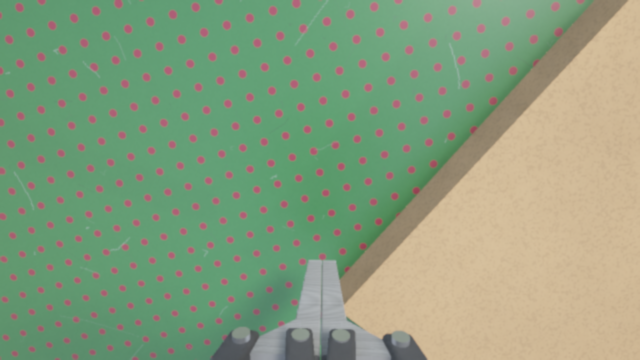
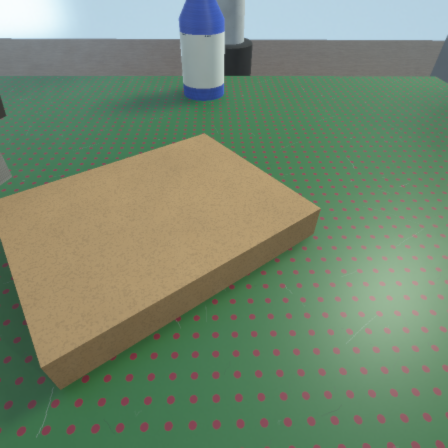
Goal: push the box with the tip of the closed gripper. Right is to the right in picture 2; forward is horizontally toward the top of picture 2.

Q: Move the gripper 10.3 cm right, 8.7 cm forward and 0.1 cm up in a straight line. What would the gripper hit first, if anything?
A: Nothing
